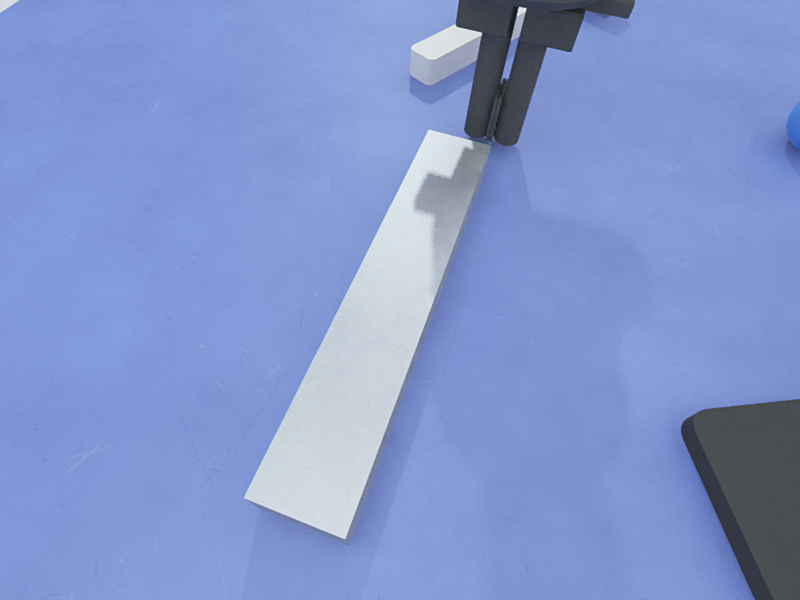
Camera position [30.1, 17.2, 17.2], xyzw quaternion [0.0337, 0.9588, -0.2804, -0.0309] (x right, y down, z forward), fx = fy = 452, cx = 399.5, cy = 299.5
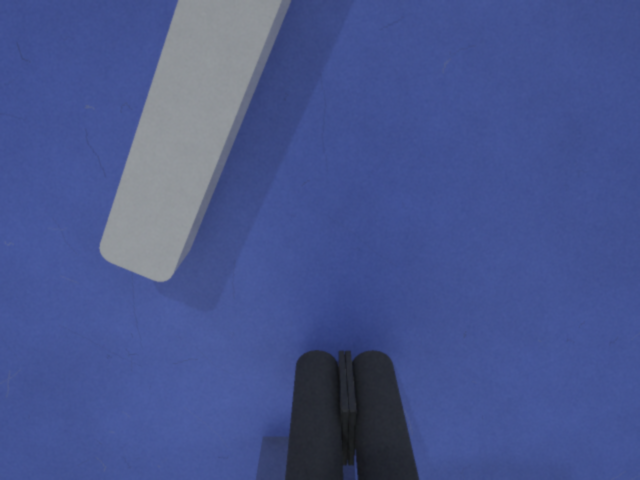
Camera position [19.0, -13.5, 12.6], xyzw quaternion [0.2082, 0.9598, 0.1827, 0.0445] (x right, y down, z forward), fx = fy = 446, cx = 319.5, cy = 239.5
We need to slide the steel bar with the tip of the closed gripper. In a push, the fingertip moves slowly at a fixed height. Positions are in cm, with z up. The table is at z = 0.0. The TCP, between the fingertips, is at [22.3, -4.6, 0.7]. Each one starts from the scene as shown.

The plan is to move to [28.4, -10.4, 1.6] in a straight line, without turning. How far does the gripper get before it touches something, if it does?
All the way

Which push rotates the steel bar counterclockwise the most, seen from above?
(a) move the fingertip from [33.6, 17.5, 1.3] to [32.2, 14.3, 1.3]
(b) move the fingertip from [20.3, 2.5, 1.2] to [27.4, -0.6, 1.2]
(b)

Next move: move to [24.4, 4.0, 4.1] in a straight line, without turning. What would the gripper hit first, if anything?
The steel bar

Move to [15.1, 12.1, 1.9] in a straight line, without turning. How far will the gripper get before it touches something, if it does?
All the way

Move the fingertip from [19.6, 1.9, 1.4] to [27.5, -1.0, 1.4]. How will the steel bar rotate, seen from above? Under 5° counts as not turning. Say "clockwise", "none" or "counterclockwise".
counterclockwise
